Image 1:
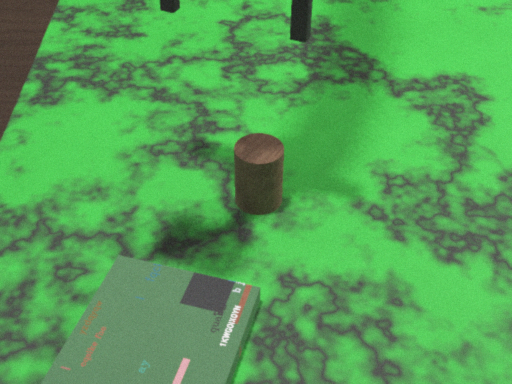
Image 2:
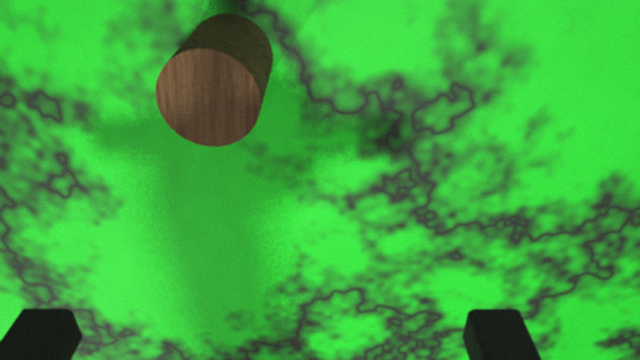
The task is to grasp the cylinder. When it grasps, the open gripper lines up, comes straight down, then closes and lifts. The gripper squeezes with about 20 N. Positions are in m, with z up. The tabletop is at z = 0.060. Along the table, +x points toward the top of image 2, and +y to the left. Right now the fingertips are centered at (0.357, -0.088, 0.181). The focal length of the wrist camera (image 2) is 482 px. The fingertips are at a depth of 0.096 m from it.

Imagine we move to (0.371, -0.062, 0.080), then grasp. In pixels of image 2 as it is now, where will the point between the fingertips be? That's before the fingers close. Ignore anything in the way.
(222, 81)

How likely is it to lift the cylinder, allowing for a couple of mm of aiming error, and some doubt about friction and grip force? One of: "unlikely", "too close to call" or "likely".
likely

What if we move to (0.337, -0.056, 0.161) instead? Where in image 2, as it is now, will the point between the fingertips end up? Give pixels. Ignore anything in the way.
(158, 318)

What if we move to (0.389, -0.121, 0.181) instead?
(463, 189)

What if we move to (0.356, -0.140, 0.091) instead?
(438, 131)
